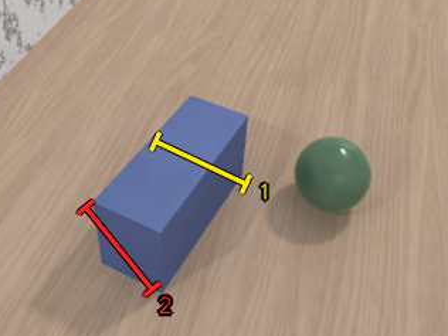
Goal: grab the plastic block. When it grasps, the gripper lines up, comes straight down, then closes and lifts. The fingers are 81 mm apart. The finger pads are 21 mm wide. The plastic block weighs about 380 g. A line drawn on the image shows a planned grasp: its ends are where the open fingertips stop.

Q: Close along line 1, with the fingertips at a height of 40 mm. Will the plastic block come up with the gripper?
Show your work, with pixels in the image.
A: Open fingertips: (155, 141) and (245, 184)
Way in: clear.
The fingers overlap it by 26 mm from their tips.
Width at the pads: 50 mm
Once gripped, the pads press on it head-on.
Weight: about 380 g
Center of mass: (177, 186), 25 mm horizontally from the middle of where it's gripped
The pads can hold that.
Answer: Yes.
